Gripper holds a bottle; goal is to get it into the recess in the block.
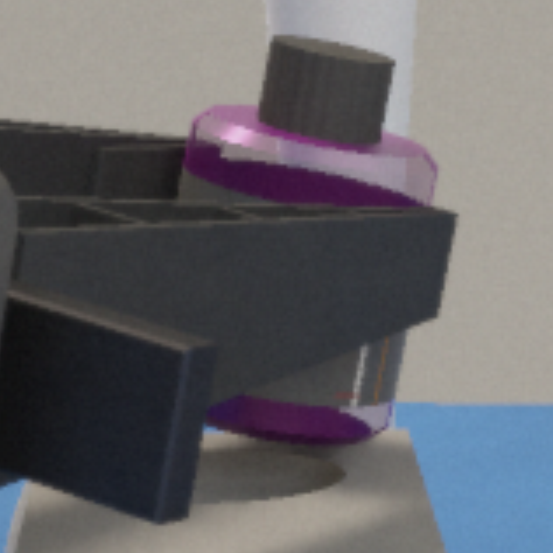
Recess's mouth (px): (210, 475)
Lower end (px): (266, 414)
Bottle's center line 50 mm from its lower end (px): (327, 81)
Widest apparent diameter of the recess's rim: 272 px
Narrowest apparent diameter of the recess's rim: 53 px
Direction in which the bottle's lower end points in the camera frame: [-0.22, 0.96, 0.19]
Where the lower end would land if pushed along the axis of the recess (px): (267, 455)
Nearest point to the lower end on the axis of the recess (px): (209, 433)
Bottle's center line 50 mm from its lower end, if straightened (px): (261, 73)
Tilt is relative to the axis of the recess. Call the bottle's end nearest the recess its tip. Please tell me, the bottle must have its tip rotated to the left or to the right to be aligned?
To the right.
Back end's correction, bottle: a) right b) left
b
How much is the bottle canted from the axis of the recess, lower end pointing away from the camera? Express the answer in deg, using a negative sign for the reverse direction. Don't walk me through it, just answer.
3
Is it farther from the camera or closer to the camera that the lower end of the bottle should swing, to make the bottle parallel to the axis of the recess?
Closer
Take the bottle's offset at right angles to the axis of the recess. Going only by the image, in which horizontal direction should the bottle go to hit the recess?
Leftward
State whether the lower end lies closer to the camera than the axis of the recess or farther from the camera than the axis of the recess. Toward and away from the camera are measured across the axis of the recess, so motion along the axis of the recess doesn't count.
Farther
